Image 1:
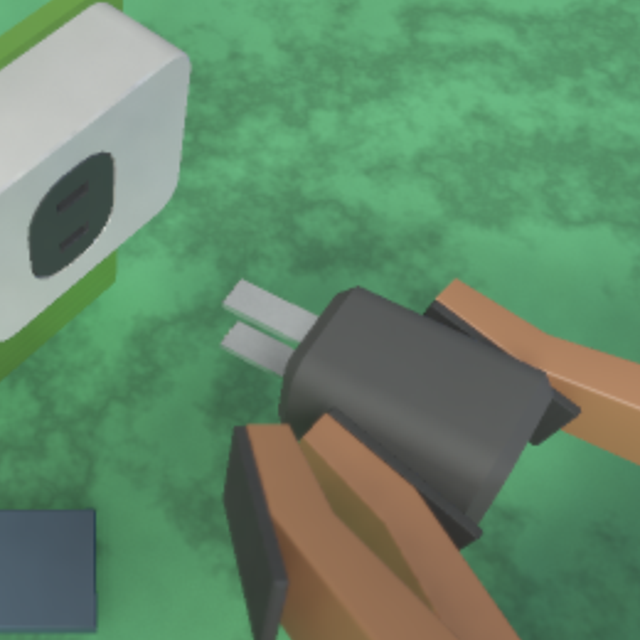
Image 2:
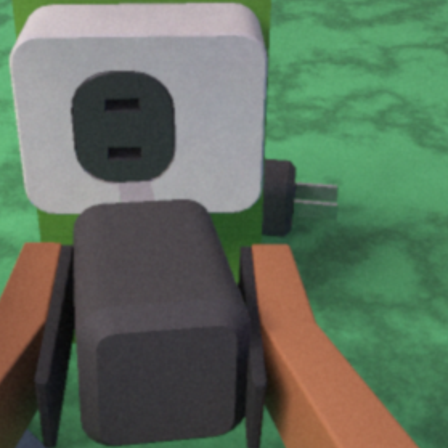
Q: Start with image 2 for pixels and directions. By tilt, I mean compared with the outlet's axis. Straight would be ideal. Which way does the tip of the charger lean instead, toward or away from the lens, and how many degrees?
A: Away from the lens, 7.7°
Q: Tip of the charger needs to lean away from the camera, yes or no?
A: No
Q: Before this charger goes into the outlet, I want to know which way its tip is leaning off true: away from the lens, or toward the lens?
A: Away from the lens
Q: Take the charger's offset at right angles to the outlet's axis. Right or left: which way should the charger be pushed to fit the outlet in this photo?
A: It should be pushed to the left.
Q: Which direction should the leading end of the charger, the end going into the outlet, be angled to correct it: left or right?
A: right
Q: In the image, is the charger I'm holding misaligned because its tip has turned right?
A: No
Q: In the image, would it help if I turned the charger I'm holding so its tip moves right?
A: Yes
